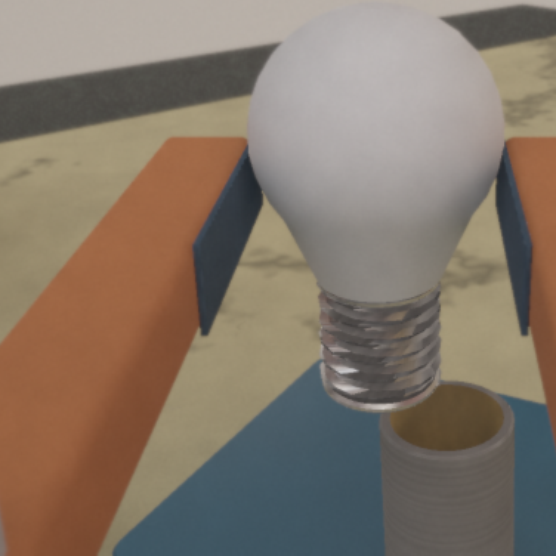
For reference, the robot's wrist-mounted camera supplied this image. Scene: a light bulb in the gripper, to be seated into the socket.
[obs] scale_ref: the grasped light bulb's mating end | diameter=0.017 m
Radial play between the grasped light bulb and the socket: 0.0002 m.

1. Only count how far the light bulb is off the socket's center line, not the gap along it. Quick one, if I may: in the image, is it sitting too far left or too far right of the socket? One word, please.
left
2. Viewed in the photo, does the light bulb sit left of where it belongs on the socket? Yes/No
Yes
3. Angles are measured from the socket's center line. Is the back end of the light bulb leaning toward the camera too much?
Yes
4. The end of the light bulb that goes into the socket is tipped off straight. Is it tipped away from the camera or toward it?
away
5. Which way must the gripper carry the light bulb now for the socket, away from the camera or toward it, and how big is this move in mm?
Away from the camera, 8 mm.
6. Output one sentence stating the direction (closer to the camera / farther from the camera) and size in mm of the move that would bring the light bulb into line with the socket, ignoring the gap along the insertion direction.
Move it 8 mm farther from the camera.
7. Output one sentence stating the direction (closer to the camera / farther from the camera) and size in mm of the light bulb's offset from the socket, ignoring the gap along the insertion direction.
The light bulb is 8 mm closer to the camera.
